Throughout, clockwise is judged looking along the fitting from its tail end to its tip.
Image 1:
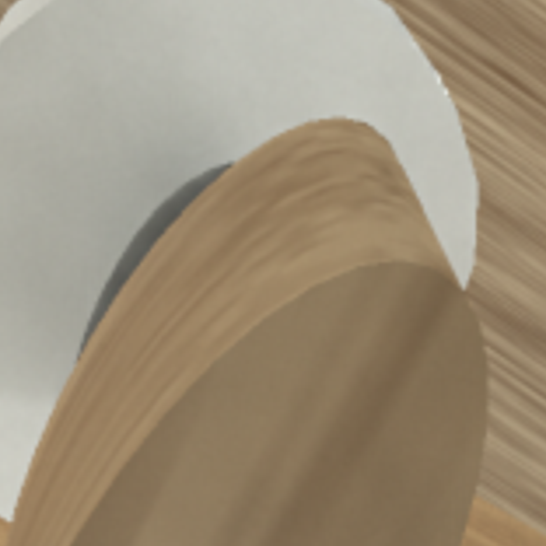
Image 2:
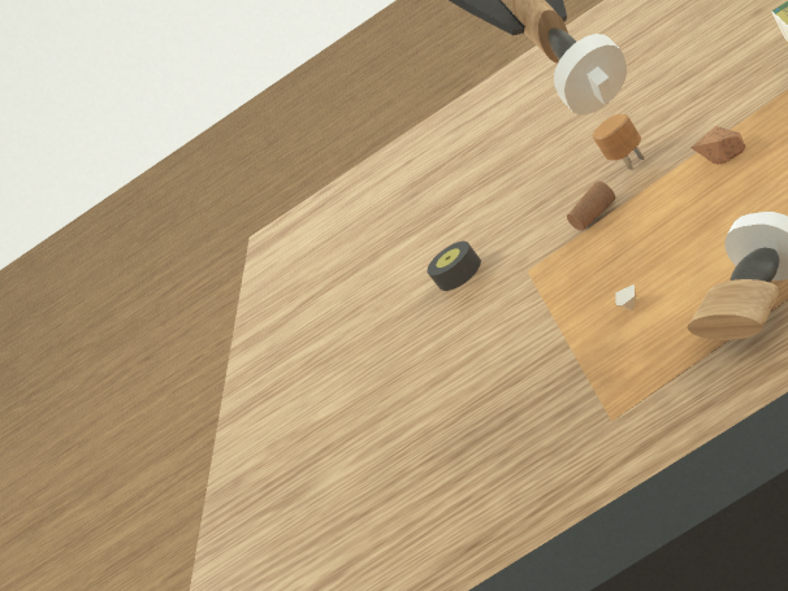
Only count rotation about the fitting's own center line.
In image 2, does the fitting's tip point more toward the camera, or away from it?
toward
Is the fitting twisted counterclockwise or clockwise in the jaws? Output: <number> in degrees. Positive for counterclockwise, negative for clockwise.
-27
